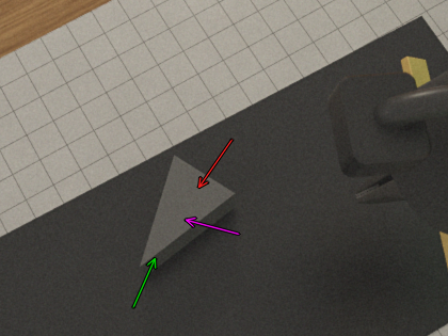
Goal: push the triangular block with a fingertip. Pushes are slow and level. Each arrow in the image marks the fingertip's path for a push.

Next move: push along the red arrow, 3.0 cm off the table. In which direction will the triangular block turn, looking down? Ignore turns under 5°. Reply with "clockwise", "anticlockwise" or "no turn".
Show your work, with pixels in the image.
The push goes from (231, 139) to (199, 187).
In the image, it goes mostly down.
The center of mass is at (184, 211). Projected to the push's height, it's at (183, 206).
The push's line passes through the center of mass.
Pushing down, through the center of mass, slides it with almost no turn.
Answer: no turn
